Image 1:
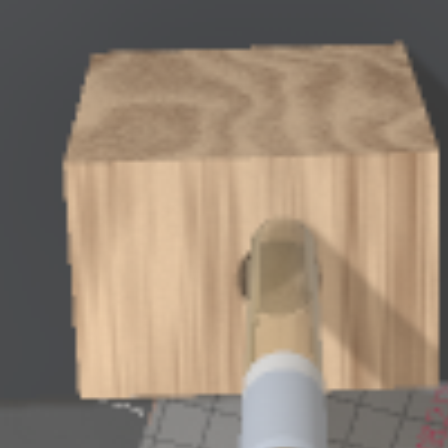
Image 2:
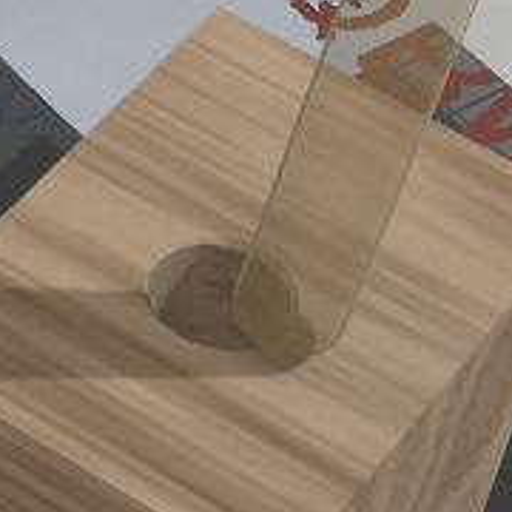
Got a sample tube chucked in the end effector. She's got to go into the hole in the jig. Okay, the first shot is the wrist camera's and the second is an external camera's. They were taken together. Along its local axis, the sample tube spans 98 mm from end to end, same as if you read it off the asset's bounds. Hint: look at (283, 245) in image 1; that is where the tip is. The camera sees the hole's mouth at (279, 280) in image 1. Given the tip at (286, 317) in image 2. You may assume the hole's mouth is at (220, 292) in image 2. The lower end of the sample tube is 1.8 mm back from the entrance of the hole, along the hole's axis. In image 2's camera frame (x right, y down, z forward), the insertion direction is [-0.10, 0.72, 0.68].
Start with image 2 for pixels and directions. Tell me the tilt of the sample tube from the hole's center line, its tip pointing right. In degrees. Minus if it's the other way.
-4
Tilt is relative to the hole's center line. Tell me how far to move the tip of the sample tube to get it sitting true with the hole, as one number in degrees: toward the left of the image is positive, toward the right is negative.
-4°
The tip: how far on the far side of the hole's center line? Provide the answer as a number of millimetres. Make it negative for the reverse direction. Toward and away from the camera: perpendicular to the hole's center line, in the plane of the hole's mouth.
-3
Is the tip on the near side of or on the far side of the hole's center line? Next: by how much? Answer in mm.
3 mm to the near side
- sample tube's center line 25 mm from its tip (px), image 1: (283, 312)
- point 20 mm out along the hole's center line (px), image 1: (283, 342)
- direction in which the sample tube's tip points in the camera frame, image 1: [0.01, -0.28, 0.96]
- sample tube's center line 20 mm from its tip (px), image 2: (354, 139)
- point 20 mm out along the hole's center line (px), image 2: (268, 111)
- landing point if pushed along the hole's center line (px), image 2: (282, 333)
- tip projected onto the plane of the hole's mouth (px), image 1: (282, 240)
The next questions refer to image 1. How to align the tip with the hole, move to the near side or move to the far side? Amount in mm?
6 mm to the far side
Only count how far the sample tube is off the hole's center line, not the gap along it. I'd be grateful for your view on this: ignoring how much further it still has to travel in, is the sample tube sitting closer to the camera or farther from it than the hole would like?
closer
